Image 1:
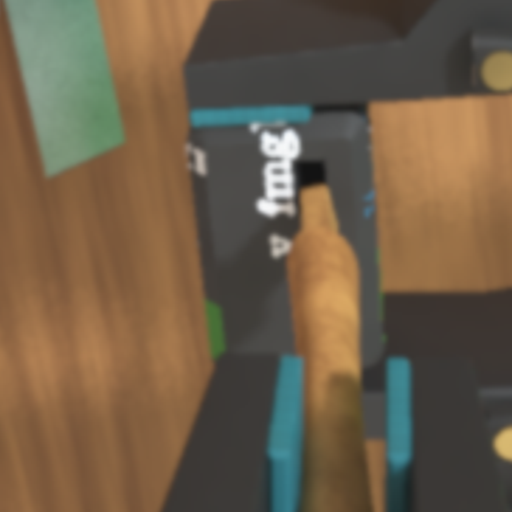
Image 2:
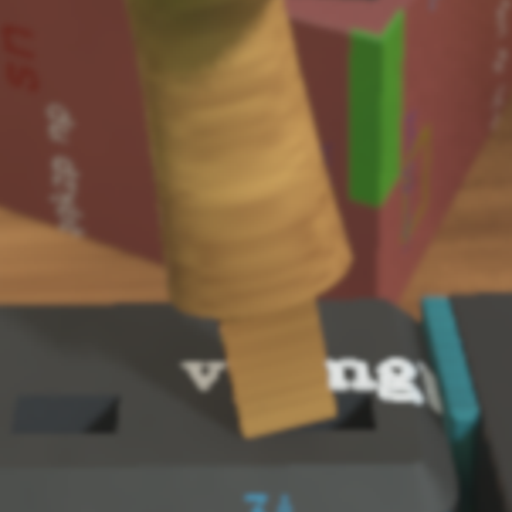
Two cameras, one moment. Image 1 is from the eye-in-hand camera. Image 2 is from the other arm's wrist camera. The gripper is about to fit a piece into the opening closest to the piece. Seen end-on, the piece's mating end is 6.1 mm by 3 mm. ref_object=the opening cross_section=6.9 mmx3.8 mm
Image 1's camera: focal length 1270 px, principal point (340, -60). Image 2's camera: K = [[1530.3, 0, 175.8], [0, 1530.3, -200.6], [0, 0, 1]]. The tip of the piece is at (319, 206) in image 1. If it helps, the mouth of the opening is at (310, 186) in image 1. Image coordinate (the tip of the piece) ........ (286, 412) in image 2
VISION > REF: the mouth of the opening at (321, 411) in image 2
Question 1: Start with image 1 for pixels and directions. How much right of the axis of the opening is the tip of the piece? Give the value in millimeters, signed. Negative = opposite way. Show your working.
Tip at (319, 206), opening at (310, 186)
Gap along the axis ≈ 0.6 mm
Pushed straight in, it lands at (319, 204)
Its miss has a component of 9.7 px right
Scale that way ≈ 8.47 px/mm
Offset = 9.7 / 8.47 = 1.1 mm
=> 1.1

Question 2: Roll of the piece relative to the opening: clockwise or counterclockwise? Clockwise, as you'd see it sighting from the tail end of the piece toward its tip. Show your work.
Across its tip, its midline runs from (307, 209) to (331, 204)
Matched to the opening, that would run from (306, 207) to (331, 205)
So it's rolled about 9° counterclockwise
=> Counterclockwise

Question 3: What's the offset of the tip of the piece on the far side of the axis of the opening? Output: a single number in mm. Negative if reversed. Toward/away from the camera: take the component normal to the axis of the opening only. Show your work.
Image 1: tip at (319, 206), opening at (310, 186)
Image 2: tip at (286, 412), opening at (321, 411)
Let g be the gap along the axis, d the offset away from image 1's camera, and s the offset to the right in image 1
s ≈ 1.1 mm
In image 1 it looks 2.2 mm out along the axis: 0.48 g + 0.88 d - 0.01 s = 2.2
In image 2 it looks -0.1 mm out along the axis: 0.78 g + 0.03 d - 0.62 s = -0.1
Solving: g = 0.7 mm, d = 2.2 mm
=> 2.2

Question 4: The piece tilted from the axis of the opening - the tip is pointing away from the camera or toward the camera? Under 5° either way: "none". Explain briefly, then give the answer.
Tip at (319, 206)
30 mm back along its center line: (330, 401)
If it were straight, that would be at (310, 365)
The difference has a component of 38.1 px away from the camera
At about 8.83 px/mm, that's 38.1 / 8.83 = 4.3 mm
Its tail end leans asin(4.3 / 30) = 8° that way, so its tip points toward the camera
=> Toward

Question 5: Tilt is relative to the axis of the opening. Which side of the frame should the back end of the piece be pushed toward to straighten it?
Left

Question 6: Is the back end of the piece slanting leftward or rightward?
It slants rightward.
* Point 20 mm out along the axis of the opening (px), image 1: (304, 281)
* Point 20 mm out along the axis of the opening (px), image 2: (320, 139)
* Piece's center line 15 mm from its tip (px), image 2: (248, 219)
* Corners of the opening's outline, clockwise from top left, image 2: (267, 392), (370, 391), (377, 430), (269, 431)
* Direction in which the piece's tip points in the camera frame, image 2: [0.18, 0.93, 0.33]
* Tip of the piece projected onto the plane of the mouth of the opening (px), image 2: (286, 420)

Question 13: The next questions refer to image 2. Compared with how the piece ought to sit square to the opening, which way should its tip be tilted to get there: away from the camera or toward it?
Toward it

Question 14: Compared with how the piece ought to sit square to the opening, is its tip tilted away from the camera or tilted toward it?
Away from the camera
